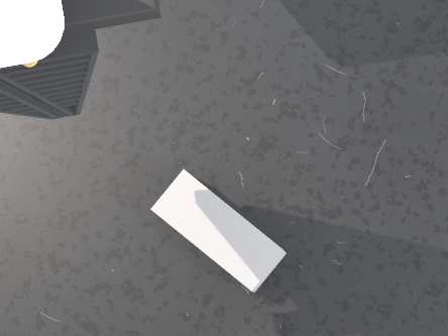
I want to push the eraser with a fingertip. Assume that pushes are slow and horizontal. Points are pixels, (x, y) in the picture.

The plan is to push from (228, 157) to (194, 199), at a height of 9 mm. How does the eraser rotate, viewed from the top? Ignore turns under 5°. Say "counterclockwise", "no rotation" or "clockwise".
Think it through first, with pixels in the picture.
In the picture, it goes mostly down.
The center of mass is at (219, 231).
The push's line passes left of the center of mass.
Pushing down, left of the center of mass, turns it counterclockwise.
Answer: counterclockwise
